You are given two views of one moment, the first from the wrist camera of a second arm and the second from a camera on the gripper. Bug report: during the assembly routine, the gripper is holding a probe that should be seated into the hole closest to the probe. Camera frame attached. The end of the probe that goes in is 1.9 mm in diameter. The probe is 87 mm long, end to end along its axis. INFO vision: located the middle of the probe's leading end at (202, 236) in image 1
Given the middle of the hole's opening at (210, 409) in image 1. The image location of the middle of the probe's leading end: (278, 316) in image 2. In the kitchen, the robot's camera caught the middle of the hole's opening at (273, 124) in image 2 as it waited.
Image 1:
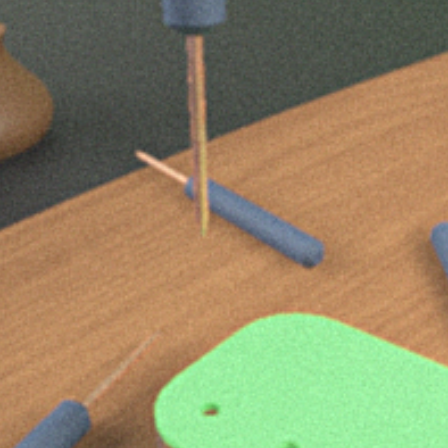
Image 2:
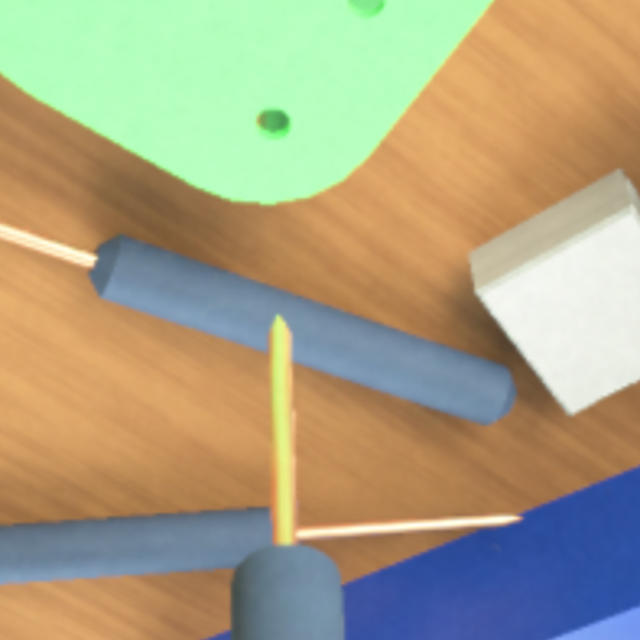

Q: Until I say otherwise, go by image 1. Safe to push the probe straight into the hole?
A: Yes. It's lined up and straight, so slide it straight in.
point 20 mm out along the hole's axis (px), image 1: (206, 310)
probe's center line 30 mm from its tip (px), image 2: (285, 553)
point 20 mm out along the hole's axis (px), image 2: (276, 231)
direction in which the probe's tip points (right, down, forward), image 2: [-0.04, -0.63, 0.78]
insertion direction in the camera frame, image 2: [-0.04, -0.62, 0.78]
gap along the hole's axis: 33 mm
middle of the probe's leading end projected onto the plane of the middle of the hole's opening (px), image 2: (273, 125)
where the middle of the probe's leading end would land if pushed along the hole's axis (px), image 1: (209, 409)
